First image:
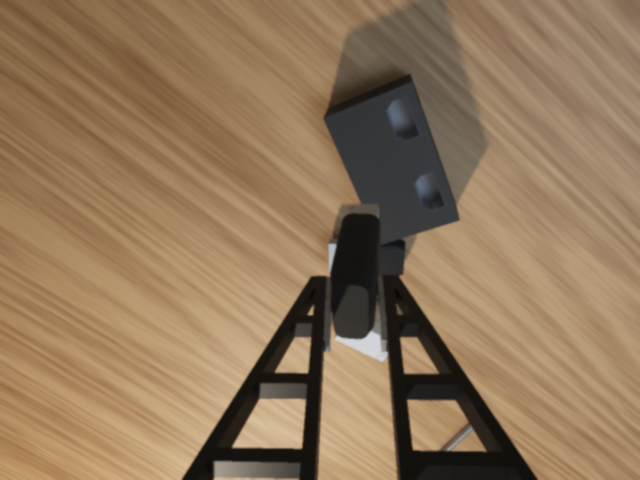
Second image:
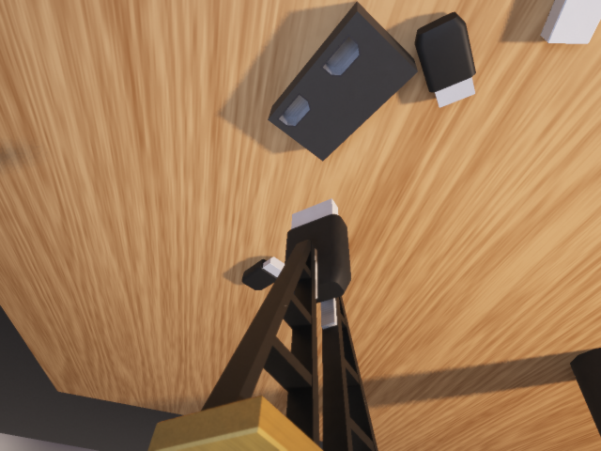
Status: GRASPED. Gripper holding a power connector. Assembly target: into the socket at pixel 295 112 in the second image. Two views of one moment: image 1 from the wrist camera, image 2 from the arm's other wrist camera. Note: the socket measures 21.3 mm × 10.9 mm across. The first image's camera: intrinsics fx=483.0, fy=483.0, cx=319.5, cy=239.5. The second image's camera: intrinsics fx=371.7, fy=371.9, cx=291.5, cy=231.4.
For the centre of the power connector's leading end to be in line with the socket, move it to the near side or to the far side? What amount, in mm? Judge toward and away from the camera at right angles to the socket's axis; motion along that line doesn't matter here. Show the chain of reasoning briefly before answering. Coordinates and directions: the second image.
The second image: leading end at (316, 213), socket at (295, 112)
The first image: leading end at (364, 228), socket at (402, 120)
Let g be the gap along the axis, d the offset away from the second image's camera, and s the offset to the right in the second image
s ≈ 19.7 mm
In the second image it looks 42.1 mm out along the axis: 0.47 g + 0.88 d - 0.08 s = 42.1
In the first image it looks 37.8 mm out along the axis: 0.29 g - 0.62 d + 0.73 s = 37.8
Solving: g = 87.2 mm, d = 3.0 mm
Final answer: 3.0 mm to the near side
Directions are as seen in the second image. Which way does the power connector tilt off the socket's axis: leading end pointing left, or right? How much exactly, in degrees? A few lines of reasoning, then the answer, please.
Leading end at (316, 213)
20 mm back along its center line: (316, 244)
If it were straight, that would be at (313, 244)
The difference has a component of 2.8 px right
At about 2.3 px/mm, that's 2.8 / 2.3 = 1.2 mm
Its tail end leans asin(1.2 / 20) = 3° that way, so its leading end points left
Final answer: 3° left
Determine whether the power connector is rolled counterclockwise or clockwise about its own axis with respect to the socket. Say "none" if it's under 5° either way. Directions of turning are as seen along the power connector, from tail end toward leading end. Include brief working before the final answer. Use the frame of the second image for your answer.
Across its leading end, its midline runs from (297, 220) to (336, 205)
Matched to the socket, that would run from (303, 225) to (331, 200)
So it's rolled about 22° clockwise
Final answer: clockwise
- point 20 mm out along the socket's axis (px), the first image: (402, 132)
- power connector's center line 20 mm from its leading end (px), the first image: (359, 259)
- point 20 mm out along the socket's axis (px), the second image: (292, 128)
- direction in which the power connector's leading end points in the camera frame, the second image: [0.05, -0.70, 0.71]
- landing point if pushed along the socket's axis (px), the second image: (325, 121)
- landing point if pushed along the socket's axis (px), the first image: (374, 147)
